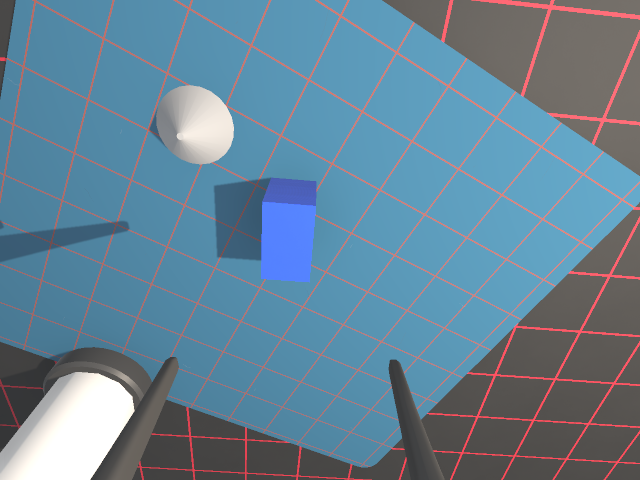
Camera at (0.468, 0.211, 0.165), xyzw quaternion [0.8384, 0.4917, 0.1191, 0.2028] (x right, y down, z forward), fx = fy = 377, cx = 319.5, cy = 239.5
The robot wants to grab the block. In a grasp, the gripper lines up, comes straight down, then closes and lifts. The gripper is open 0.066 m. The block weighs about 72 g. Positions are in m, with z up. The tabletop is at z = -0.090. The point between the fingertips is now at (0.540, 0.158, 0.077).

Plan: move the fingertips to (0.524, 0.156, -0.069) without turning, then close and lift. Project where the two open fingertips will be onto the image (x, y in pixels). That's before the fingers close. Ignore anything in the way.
(234, 177) and (337, 178)

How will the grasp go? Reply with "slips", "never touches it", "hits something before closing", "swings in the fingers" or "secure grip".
never touches it

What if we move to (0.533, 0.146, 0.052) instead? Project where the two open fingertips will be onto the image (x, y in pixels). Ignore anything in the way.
(162, 310) and (339, 312)

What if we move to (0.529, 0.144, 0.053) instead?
(151, 308) and (331, 310)
